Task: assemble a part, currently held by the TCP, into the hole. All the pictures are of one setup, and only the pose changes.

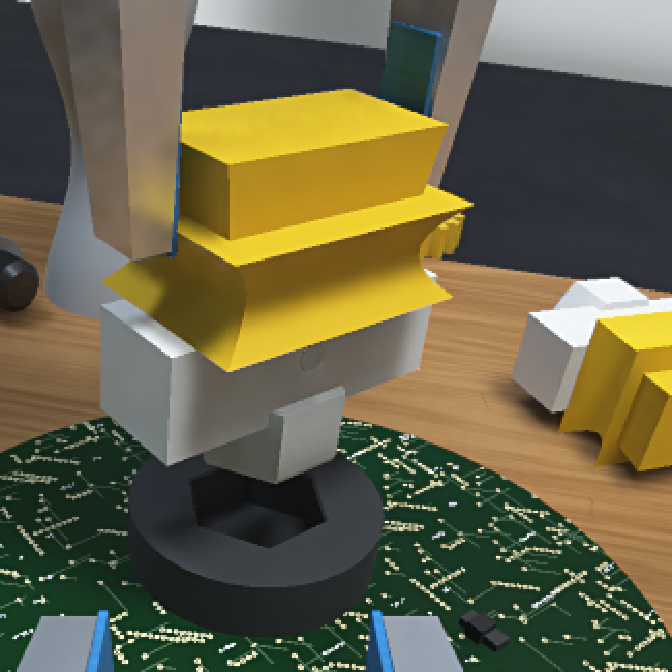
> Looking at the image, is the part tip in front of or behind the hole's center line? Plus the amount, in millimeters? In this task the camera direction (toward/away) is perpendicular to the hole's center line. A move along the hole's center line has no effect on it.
0.0 mm

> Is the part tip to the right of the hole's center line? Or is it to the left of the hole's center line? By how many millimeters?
0.0 mm

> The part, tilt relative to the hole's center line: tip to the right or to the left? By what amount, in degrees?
0 deg
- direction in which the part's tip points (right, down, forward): [-0.07, 0.79, 0.61]
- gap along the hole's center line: 13.9 mm

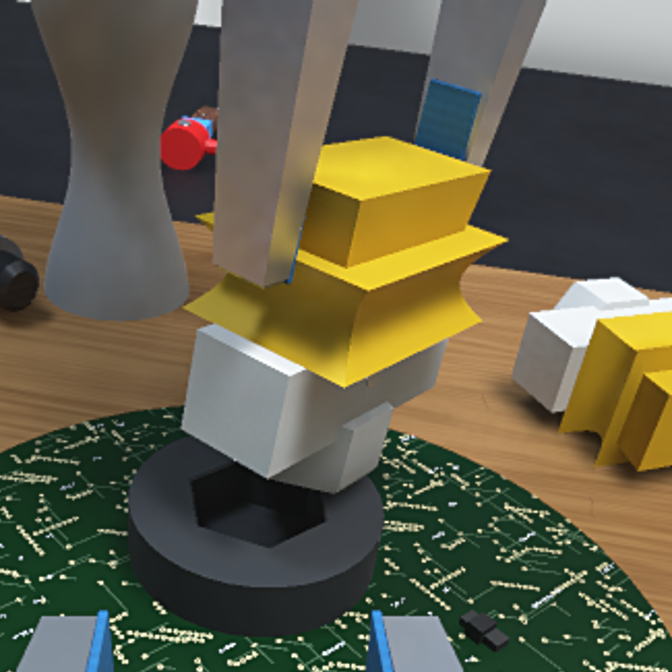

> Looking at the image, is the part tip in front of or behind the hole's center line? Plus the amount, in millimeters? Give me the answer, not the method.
behind, 9.4 mm

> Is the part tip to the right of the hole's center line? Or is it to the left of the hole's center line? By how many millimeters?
right, 8.8 mm

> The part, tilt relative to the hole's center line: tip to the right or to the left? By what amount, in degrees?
left, 4 deg
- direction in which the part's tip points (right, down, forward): [-0.16, 0.82, 0.55]
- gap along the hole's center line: 5.2 mm

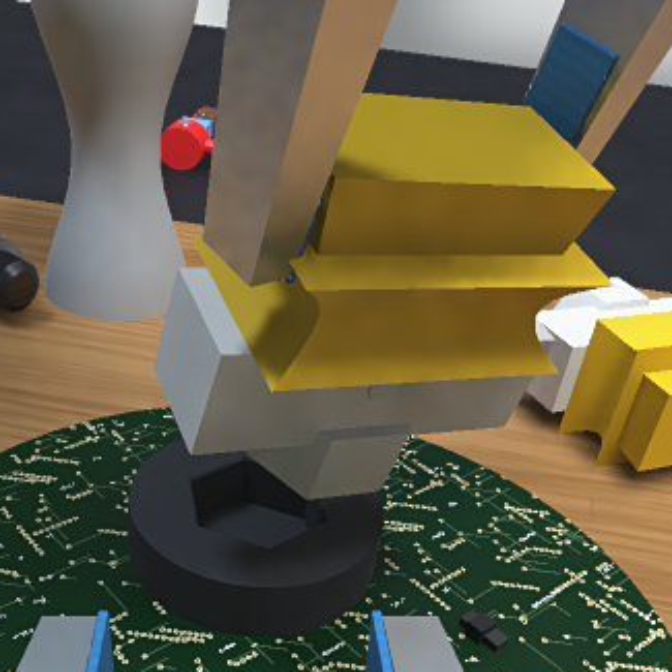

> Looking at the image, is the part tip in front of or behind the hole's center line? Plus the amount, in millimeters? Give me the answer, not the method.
in front, 8.7 mm

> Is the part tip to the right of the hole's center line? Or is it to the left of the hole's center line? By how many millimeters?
right, 9.5 mm

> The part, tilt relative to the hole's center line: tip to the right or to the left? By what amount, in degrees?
left, 10 deg
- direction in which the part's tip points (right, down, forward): [-0.23, 0.66, 0.71]
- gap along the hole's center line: 20.0 mm

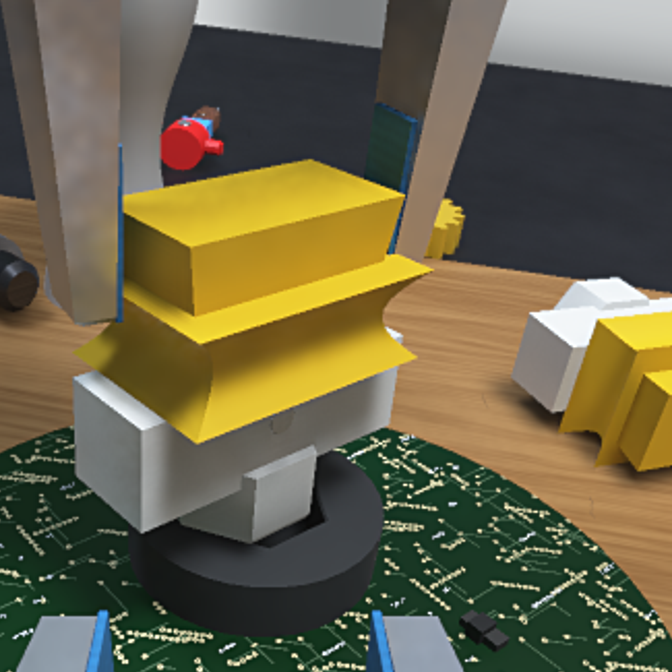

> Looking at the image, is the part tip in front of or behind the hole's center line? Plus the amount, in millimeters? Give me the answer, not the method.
in front, 4.8 mm

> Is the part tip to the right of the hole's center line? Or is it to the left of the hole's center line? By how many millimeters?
left, 3.6 mm

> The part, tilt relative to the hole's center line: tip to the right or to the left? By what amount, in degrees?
right, 1 deg
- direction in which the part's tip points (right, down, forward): [-0.05, 0.81, 0.59]
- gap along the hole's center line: 3.1 mm

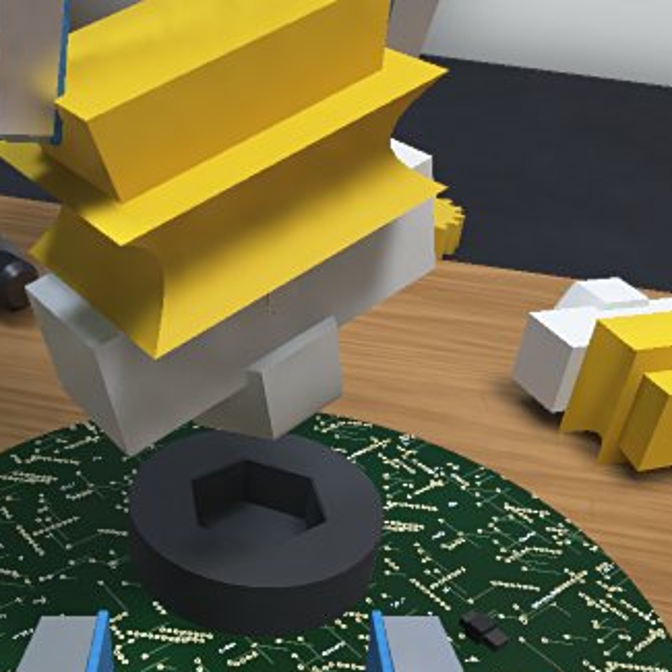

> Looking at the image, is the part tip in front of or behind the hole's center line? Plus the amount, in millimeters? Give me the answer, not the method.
in front, 11.8 mm

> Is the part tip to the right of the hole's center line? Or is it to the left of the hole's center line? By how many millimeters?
left, 1.0 mm

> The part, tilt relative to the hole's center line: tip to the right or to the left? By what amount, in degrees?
right, 12 deg
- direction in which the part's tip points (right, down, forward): [0.16, 0.66, 0.74]
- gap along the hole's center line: 33.1 mm
